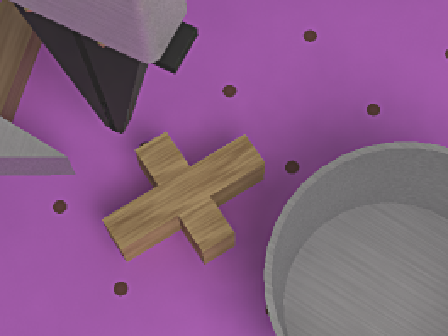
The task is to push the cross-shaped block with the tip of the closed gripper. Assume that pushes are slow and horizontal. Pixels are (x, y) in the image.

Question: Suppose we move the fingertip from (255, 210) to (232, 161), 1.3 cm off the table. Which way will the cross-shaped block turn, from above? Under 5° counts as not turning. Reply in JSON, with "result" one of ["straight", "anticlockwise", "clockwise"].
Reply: {"result": "anticlockwise"}
